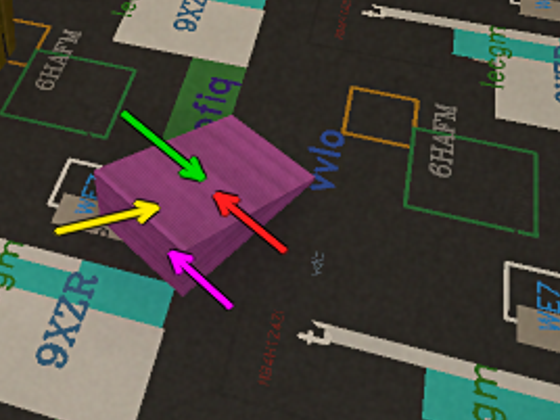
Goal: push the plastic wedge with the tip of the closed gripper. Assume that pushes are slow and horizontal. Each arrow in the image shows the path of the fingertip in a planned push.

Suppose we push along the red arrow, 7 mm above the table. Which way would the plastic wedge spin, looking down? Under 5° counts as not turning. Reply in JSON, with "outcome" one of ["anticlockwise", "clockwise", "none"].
{"outcome": "anticlockwise"}
